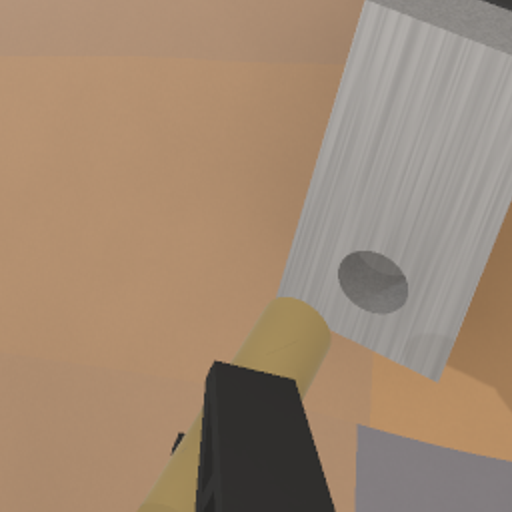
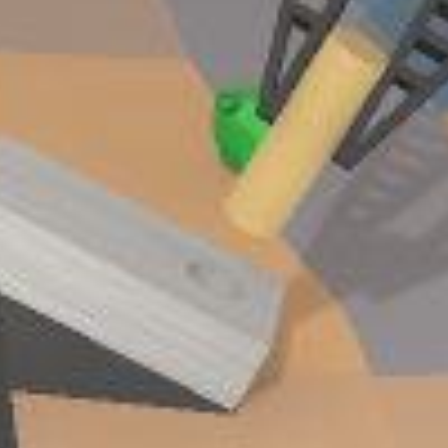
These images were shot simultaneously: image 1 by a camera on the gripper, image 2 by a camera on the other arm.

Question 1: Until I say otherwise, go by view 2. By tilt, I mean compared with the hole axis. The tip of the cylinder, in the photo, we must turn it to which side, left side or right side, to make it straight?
right
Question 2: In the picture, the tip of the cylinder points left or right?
left
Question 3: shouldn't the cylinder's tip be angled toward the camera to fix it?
yes
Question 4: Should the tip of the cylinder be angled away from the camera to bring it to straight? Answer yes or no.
no
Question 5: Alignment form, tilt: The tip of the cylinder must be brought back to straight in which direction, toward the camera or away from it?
The tip must be brought back 3° toward the camera.
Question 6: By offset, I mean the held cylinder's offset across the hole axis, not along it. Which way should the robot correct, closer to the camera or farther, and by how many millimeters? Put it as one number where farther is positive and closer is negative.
+7.5 mm
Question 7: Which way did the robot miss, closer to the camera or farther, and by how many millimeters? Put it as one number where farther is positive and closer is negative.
-7.5 mm
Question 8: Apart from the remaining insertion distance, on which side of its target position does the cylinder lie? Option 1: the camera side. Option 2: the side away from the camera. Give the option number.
1
